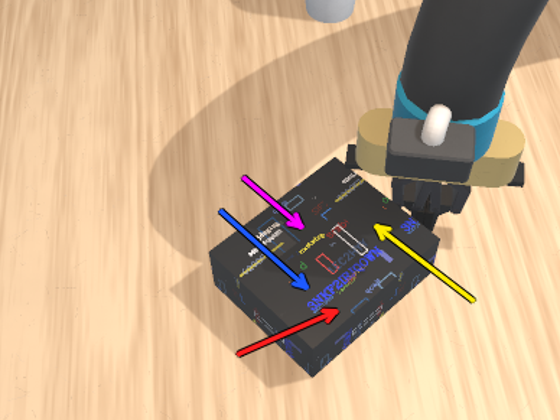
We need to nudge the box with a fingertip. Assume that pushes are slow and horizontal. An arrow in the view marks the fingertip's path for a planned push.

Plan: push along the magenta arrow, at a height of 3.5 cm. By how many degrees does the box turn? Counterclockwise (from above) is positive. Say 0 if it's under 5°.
0
